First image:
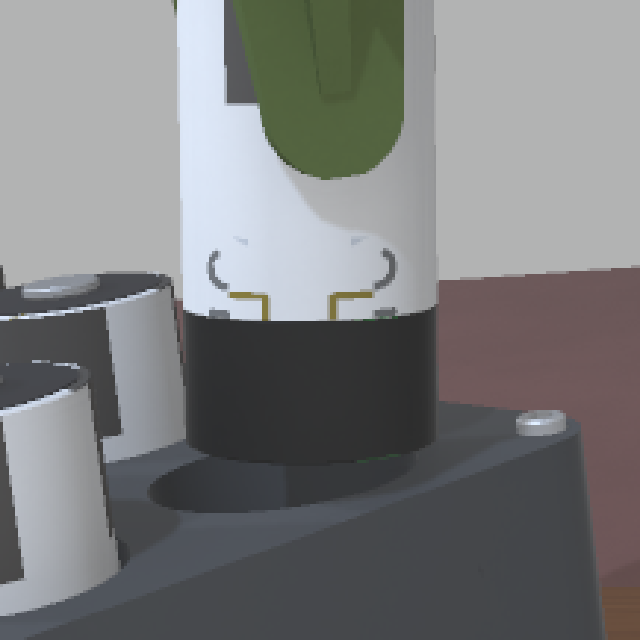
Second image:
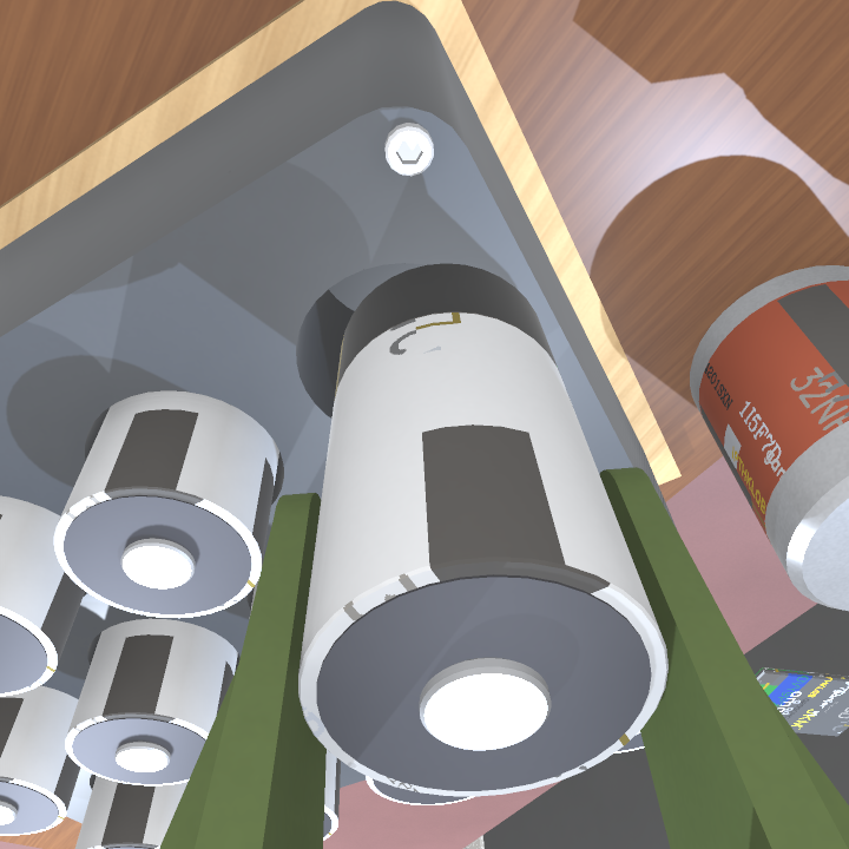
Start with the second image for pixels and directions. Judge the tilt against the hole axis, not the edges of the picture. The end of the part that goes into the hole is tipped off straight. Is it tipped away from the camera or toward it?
away
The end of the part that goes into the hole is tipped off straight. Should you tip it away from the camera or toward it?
toward
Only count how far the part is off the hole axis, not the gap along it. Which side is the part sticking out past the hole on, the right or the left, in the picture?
right
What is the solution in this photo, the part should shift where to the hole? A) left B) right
A
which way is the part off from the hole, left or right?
right
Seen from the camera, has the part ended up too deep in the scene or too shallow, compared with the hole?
Too shallow
